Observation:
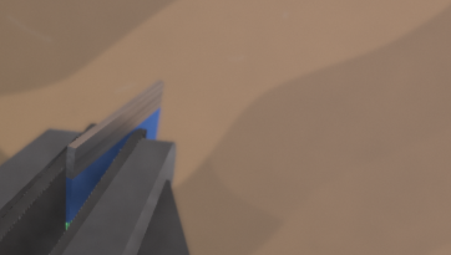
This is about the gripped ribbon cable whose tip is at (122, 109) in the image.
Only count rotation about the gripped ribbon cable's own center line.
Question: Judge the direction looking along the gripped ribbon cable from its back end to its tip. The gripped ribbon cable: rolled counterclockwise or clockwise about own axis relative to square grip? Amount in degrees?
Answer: counterclockwise, 17°

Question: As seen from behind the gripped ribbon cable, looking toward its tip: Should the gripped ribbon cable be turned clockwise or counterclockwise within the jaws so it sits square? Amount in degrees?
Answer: clockwise, 17°

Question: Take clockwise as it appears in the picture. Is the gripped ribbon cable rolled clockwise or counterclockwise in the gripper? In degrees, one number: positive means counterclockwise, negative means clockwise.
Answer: -17
